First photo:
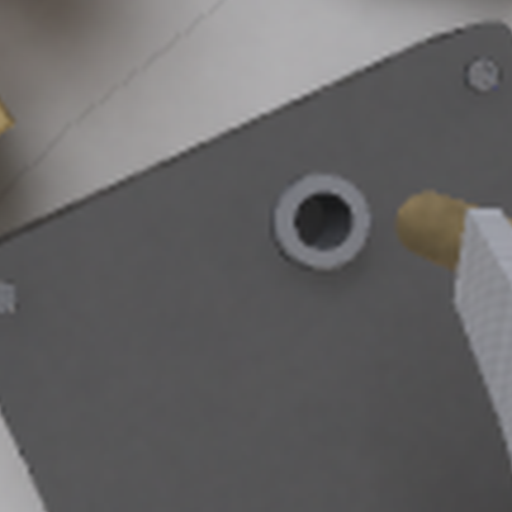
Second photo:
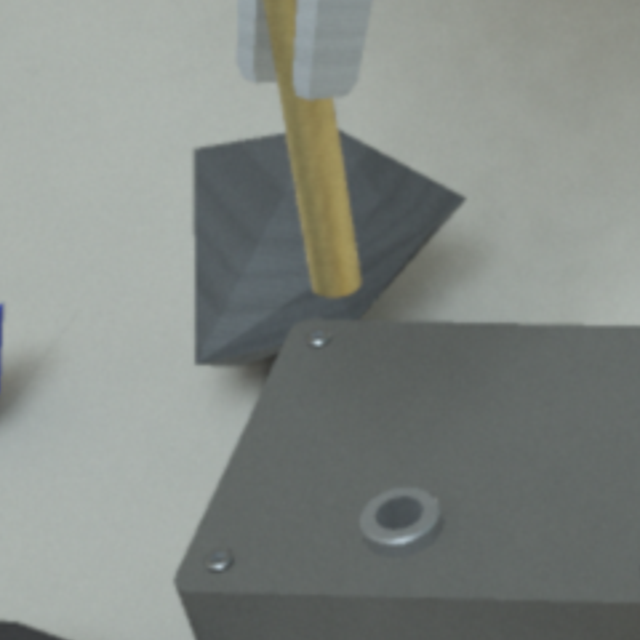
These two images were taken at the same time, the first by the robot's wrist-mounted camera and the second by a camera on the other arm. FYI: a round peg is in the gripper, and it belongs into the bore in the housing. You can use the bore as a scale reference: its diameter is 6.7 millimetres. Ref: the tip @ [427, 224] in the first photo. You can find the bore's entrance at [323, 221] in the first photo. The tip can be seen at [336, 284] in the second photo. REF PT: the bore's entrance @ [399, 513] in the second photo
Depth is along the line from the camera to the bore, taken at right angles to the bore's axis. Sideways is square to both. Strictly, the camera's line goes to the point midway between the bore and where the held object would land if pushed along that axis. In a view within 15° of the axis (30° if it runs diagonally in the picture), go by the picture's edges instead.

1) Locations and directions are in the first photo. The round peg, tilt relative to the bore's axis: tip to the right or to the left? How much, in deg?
0°

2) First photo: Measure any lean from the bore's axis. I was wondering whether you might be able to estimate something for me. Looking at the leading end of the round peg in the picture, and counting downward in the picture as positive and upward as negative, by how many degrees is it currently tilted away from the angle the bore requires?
-5°

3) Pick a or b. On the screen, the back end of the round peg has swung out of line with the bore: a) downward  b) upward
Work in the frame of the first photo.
a

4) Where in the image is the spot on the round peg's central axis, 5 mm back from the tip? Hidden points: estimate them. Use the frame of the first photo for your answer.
[441, 229]

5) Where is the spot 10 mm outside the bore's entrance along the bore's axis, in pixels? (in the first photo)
[343, 222]

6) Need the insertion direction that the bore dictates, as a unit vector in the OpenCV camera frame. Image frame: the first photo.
[0.00, -0.05, 1.00]

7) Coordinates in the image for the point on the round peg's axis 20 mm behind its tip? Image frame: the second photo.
[314, 145]

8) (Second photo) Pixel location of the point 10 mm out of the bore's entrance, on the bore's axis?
[386, 461]

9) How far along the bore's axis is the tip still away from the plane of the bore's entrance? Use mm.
40.8 mm

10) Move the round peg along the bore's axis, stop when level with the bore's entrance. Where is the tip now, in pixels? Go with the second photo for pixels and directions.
[393, 512]

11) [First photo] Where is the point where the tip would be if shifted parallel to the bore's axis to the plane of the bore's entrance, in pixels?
[330, 218]
